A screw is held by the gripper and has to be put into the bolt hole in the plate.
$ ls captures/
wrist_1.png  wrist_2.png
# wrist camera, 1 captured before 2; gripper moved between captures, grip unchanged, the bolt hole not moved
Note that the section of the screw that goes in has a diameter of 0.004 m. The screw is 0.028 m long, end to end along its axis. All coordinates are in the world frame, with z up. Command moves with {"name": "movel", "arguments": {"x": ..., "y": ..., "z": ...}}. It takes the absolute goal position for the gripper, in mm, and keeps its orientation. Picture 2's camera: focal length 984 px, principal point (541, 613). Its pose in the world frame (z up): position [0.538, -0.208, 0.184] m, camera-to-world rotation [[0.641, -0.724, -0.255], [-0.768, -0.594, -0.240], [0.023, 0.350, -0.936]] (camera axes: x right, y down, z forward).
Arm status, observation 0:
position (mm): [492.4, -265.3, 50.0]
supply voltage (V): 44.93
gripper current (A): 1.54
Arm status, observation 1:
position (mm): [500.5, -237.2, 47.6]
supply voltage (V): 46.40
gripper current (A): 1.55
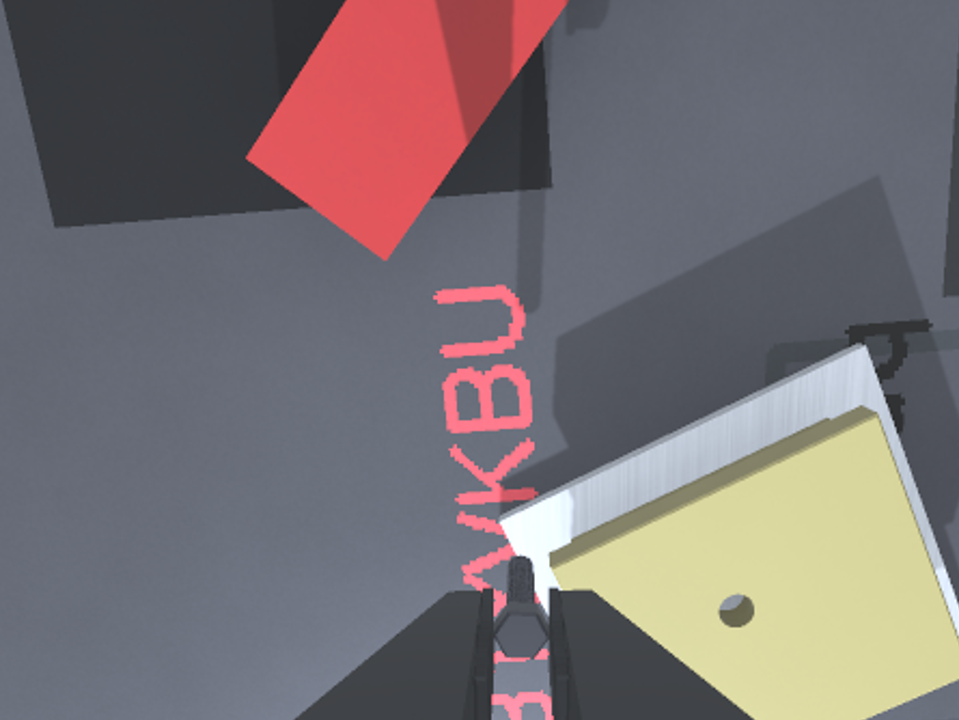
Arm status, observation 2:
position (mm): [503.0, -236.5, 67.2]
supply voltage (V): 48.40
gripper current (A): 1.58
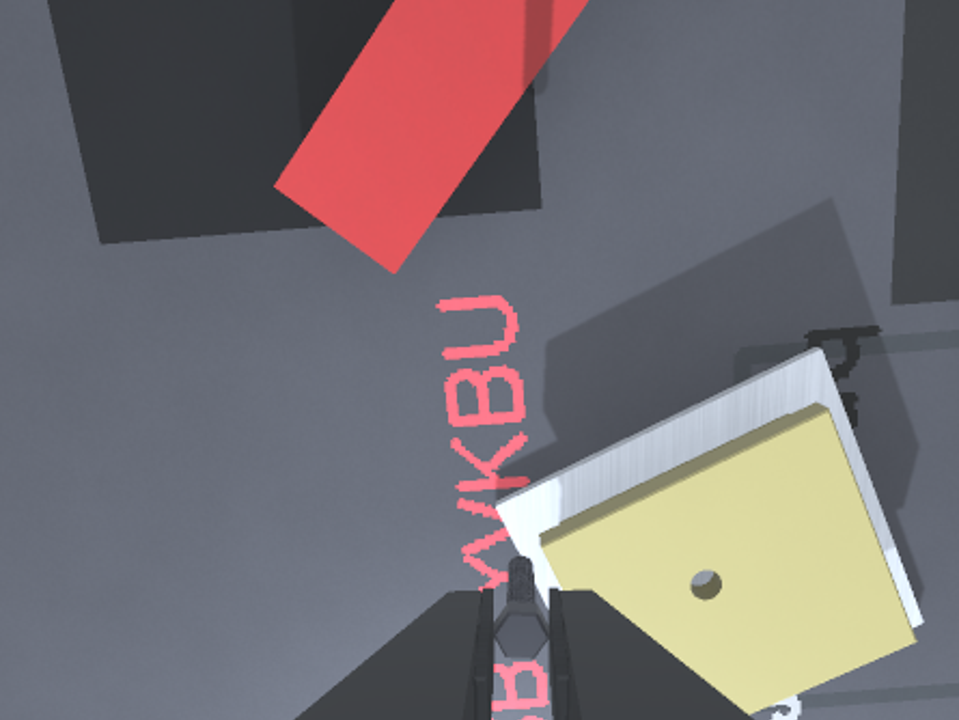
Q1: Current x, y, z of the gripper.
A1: [503.0, -236.5, 67.2]
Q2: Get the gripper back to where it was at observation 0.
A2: {"name": "movel", "arguments": {"x": 492.4, "y": -265.3, "z": 50.0}}
